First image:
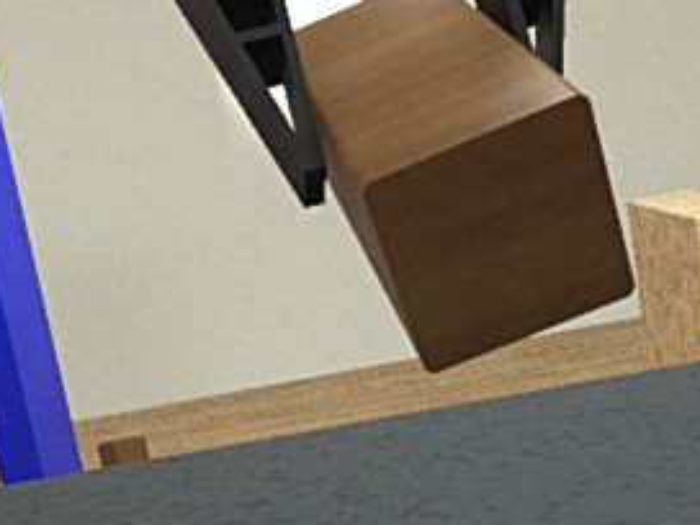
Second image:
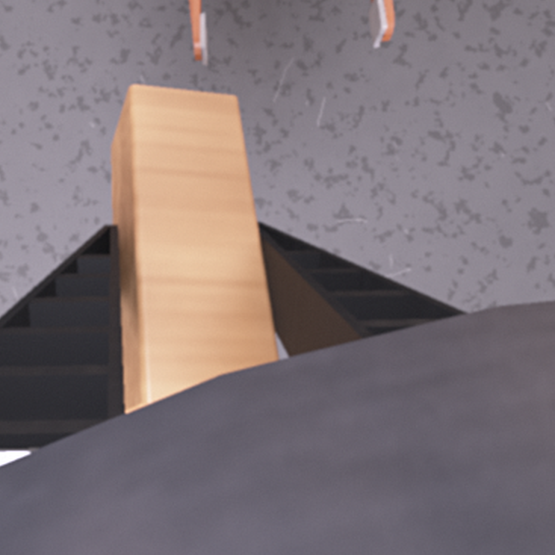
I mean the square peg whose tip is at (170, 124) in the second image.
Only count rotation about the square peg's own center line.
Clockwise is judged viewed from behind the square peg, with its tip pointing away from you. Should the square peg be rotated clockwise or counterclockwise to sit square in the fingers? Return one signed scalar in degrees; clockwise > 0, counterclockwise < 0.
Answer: -11
